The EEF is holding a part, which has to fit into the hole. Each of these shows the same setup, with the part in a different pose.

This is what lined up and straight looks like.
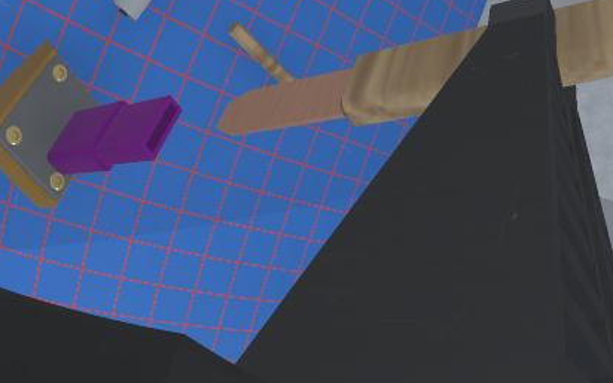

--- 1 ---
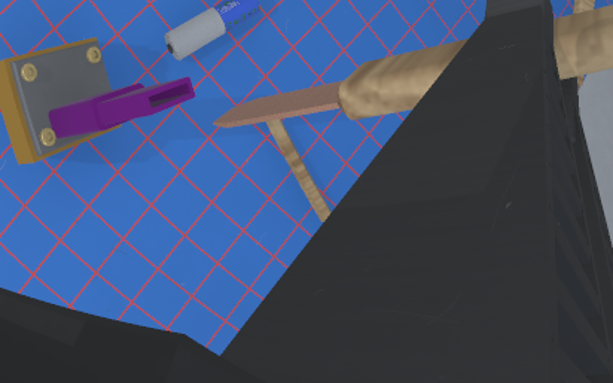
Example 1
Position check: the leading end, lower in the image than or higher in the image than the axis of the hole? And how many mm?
lower, 9 mm

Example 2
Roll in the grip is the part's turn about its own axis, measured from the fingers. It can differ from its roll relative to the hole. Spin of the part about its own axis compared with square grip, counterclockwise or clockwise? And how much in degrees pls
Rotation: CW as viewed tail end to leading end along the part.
clockwise, 21°

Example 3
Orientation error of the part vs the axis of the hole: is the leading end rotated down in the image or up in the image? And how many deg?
0°

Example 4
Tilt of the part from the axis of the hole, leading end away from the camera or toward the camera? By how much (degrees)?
0°

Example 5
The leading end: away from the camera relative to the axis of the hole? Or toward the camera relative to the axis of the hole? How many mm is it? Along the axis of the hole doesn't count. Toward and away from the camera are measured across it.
toward, 3 mm

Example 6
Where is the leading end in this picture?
[223, 116]

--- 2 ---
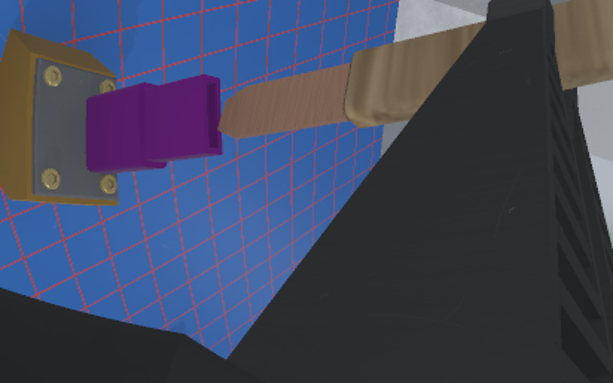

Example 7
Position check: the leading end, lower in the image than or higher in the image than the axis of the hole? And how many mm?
lower, 1 mm

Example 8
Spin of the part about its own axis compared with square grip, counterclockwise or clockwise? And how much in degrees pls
counterclockwise, 13°

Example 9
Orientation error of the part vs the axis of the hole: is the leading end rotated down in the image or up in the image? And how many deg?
0°

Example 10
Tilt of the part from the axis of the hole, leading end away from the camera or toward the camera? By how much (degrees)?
0°

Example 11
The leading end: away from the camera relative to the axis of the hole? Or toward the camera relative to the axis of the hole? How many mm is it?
away, 4 mm

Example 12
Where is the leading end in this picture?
[222, 115]

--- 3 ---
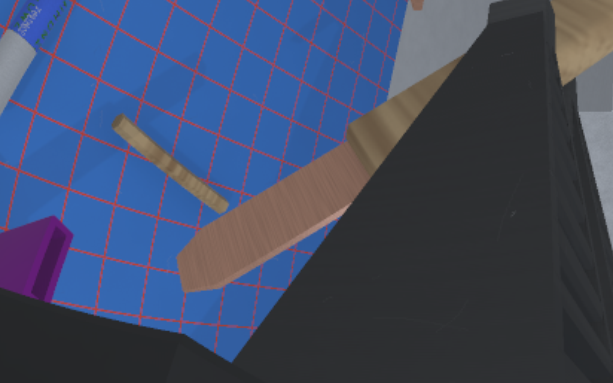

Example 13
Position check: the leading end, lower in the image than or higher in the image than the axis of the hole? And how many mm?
lower, 9 mm

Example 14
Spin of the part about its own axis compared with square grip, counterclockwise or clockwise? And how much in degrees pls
counterclockwise, 2°

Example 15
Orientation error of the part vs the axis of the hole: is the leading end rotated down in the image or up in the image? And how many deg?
down, 13°

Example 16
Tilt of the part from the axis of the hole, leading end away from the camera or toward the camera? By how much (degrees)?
toward, 17°

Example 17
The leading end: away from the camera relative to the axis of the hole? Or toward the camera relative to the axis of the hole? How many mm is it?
away, 10 mm

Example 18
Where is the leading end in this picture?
[180, 274]
